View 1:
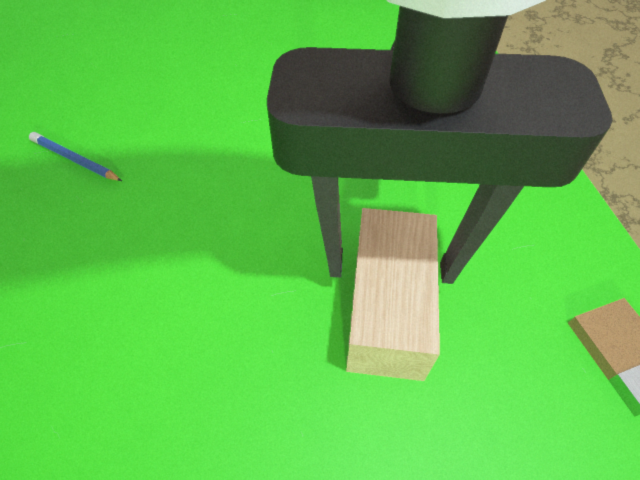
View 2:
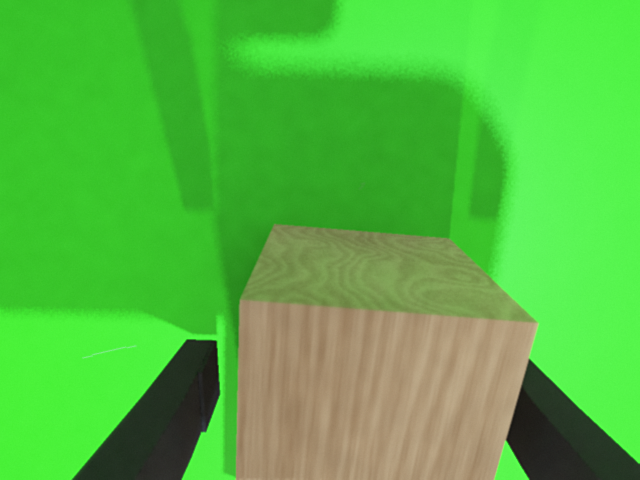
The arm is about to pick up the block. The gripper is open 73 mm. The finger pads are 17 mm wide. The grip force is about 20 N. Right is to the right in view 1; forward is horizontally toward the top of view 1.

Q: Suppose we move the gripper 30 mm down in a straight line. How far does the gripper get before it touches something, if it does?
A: About 24 mm
